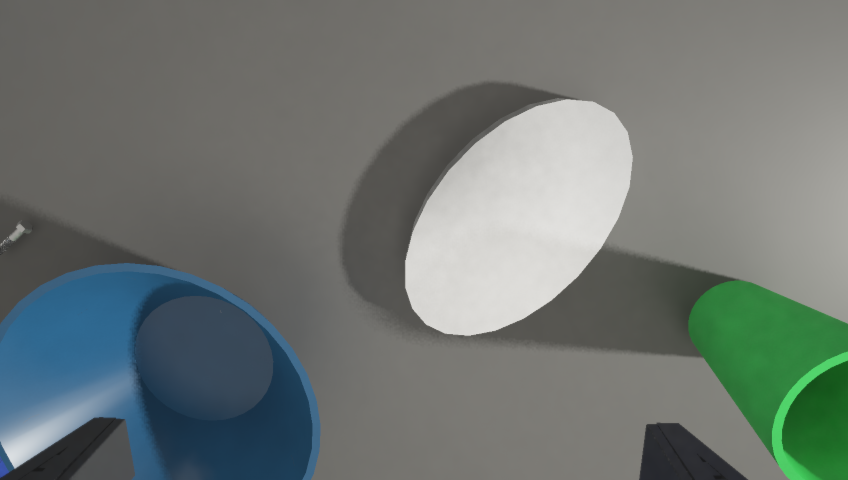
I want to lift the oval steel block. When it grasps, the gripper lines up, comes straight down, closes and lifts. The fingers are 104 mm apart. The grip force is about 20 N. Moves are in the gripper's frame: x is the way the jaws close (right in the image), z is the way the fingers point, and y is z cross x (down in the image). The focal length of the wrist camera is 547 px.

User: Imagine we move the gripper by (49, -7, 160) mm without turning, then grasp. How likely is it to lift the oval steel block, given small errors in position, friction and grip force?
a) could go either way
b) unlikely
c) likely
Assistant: a

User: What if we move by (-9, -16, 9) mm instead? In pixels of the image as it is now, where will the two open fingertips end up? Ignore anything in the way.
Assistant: (102, 357) and (593, 361)

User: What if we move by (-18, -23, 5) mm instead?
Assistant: (42, 332) and (555, 335)

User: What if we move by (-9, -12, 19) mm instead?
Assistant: (130, 349) and (578, 352)
